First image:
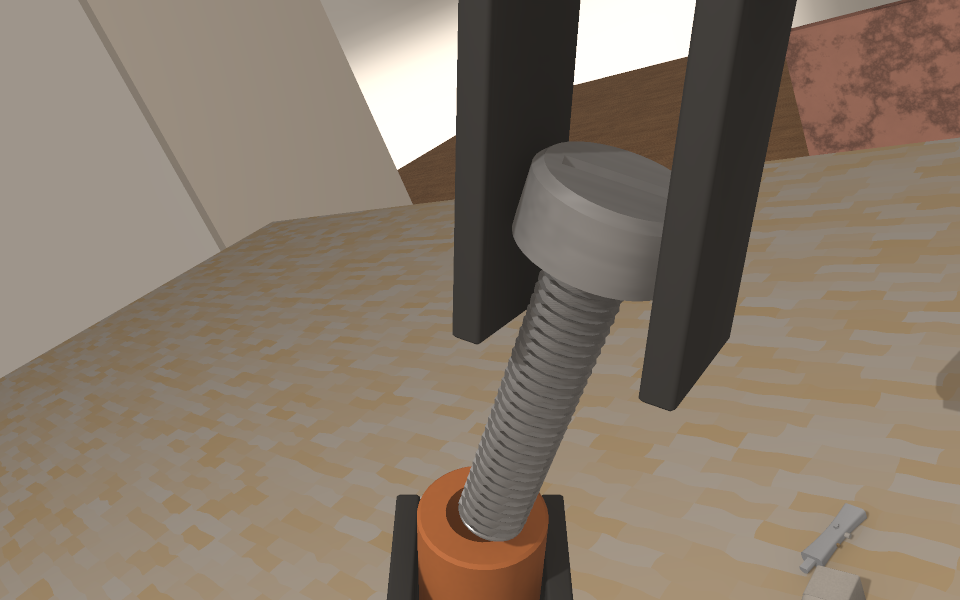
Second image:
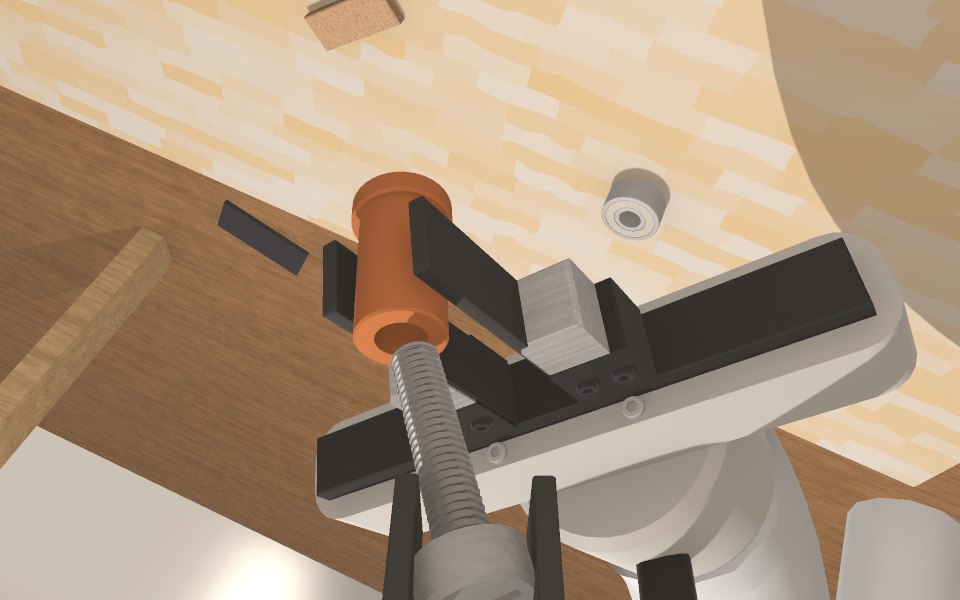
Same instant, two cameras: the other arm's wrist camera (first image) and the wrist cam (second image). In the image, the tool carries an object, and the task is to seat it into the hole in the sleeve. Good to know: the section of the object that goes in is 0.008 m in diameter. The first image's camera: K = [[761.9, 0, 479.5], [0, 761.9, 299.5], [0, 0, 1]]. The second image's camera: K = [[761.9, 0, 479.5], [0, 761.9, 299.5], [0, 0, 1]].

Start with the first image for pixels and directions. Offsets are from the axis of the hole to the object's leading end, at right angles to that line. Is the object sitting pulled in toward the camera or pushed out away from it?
Pulled in toward the camera, 2.4 mm.
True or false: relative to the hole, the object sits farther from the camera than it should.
False
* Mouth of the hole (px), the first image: (482, 511)
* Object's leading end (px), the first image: (491, 514)
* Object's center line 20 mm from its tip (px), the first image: (543, 382)
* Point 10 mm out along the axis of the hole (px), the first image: (485, 450)
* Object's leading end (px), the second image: (414, 357)
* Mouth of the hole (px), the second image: (401, 339)
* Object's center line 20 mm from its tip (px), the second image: (441, 458)
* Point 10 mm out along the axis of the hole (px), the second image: (400, 391)
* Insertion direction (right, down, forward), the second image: [-0.06, -0.76, 0.65]
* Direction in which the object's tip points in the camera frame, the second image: [-0.25, -0.66, 0.71]
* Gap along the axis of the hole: 2.5 mm
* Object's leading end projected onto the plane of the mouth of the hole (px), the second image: (414, 345)
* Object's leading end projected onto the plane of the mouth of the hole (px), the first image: (490, 528)
